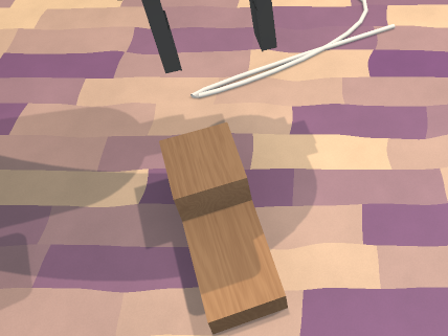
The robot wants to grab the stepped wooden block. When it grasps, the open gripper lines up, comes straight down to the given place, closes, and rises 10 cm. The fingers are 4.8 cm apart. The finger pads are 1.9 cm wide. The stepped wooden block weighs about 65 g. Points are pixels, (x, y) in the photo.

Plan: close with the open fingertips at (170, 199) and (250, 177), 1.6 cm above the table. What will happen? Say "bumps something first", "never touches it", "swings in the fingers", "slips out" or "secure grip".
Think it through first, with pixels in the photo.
Way in: clear.
The fingers overlap it by 2.0 cm from their tips.
Width at the pads: 4.1 cm
Once gripped, the pads press on it head-on.
Weight: about 65 g
Center of mass: (216, 207), 1.4 cm horizontally from the middle of where it's gripped
The pads can hold that.
Answer: secure grip
